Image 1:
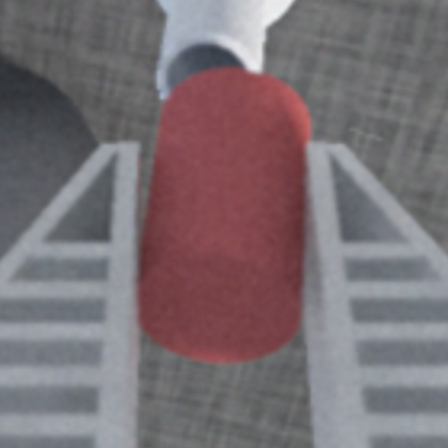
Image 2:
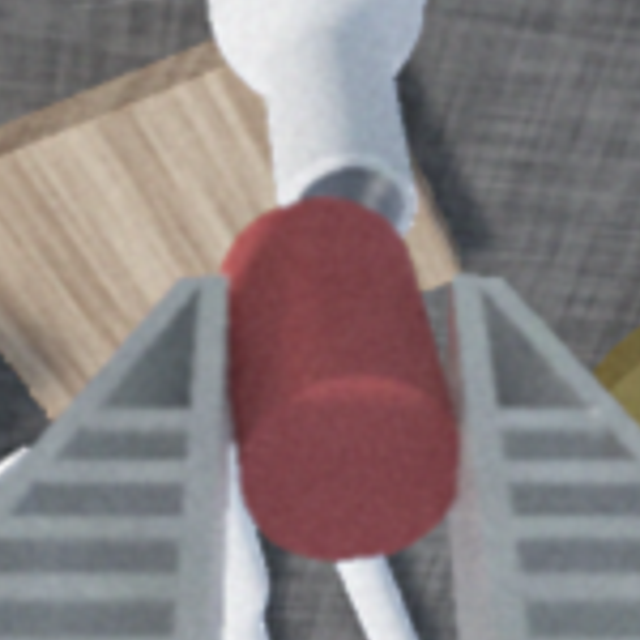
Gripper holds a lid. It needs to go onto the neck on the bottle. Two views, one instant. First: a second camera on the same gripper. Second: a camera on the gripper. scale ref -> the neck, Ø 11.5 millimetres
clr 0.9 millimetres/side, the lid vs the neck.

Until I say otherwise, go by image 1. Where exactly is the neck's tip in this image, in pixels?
(208, 80)
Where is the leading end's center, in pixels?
(235, 123)
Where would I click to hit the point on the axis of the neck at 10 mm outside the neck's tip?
(201, 128)
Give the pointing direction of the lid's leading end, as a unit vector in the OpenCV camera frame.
[0.09, -0.73, 0.68]
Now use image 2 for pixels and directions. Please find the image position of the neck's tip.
(348, 210)
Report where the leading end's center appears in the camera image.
(316, 282)
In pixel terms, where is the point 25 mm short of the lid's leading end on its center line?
(351, 466)
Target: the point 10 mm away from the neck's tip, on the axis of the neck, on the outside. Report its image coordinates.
(360, 290)
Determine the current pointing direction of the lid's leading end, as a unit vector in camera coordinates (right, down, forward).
[-0.09, -0.56, 0.83]
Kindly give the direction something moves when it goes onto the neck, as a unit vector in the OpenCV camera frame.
[-0.08, -0.70, 0.71]
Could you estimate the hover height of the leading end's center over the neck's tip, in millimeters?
8.7 mm
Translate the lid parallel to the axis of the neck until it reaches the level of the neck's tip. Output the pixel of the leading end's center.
(307, 212)
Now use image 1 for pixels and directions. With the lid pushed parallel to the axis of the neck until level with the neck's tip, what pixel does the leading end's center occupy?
(239, 81)
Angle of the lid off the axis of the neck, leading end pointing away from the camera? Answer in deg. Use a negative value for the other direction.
-11
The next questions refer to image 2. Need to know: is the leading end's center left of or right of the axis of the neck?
left
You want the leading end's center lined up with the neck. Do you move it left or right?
right
